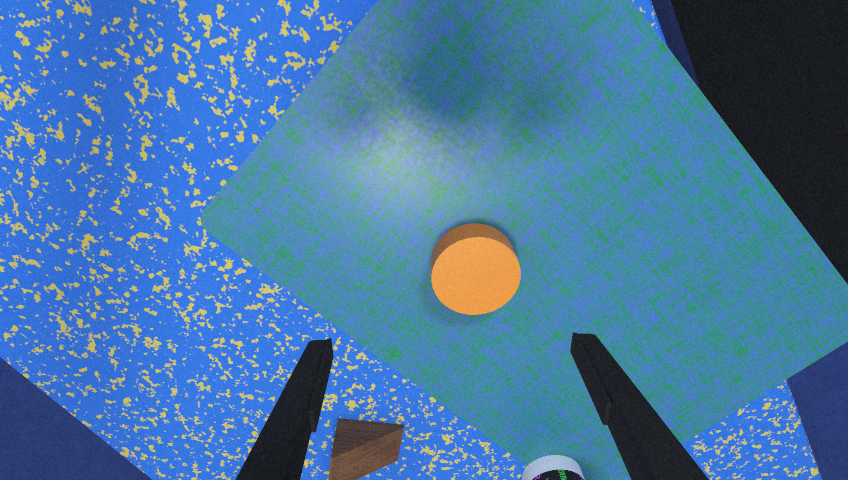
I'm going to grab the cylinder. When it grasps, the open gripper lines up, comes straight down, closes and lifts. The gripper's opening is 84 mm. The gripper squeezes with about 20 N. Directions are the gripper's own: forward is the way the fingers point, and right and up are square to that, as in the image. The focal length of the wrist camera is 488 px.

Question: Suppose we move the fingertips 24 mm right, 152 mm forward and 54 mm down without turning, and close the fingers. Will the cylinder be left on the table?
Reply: No

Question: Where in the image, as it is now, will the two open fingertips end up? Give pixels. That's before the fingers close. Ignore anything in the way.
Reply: (410, 271) and (533, 268)
